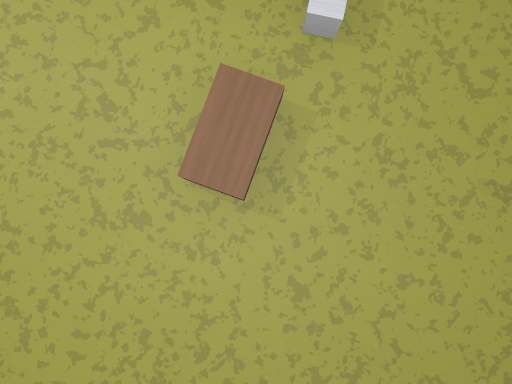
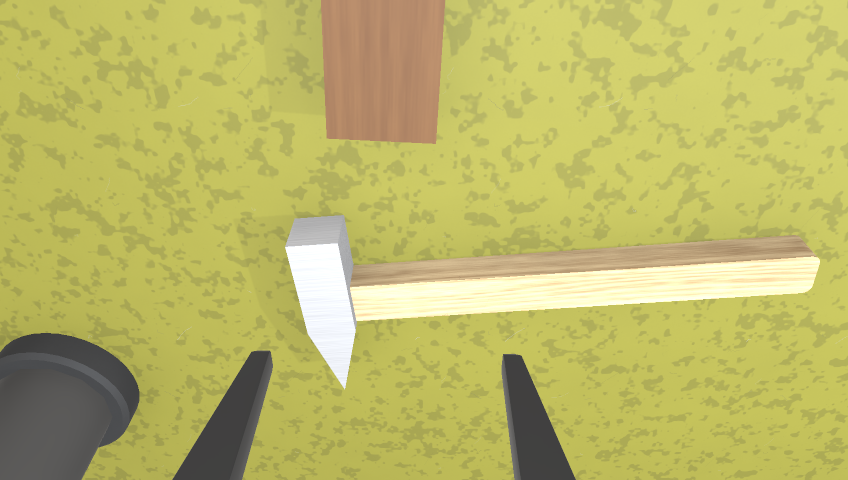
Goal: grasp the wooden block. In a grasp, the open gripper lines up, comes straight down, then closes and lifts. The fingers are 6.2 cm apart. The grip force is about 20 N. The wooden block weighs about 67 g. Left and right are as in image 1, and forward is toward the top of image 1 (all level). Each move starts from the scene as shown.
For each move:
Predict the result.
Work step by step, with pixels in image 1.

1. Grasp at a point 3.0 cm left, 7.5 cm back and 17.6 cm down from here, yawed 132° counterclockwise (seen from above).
Open fingertips: [187, 145] and [218, 214]
Their height above the table: -1.1 cm
Way in: a finger hits the table at [219, 213].
Answer: A finger hits the table on the way in.

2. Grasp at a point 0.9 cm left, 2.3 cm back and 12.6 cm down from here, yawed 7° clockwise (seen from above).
Open fingertips: [182, 77] and [264, 114]
Their height above the table: 3.9 cm
Way in: clear.
Between the pads: nothing. They close 1.3 cm short of it.
Answer: The fingers miss it, and close on air.

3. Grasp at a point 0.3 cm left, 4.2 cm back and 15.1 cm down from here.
Open fingertips: [194, 119] and [273, 144]
Their height above the table: 1.3 cm
Way in: clear.
The fingers overlap it by 1.2 cm from their tips.
Width at the pads: 4.9 cm
Once gripped, the pads press on it head-on.
Weight: about 67 g
Center of mass: [232, 134], 0.2 cm horizontally from the middle of where it's gripped
The pads can hold that.
Answer: It's held firmly, and lifts cleanly.

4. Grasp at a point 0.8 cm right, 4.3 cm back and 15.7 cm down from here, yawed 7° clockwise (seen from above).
Open fingertips: [213, 118] and [286, 151]
Their height above the table: 0.7 cm
Way in: a finger hits the wooden block at [211, 107].
Answer: A finger hits the wooden block on the way in.

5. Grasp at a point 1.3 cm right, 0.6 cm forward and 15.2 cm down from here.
Open fingertips: [217, 57] and [294, 82]
Their height above the table: 1.3 cm
Way in: clear.
Between the pads: nothing. They close 0.5 cm to the side of it.
Answer: The fingers miss it, and close on air.
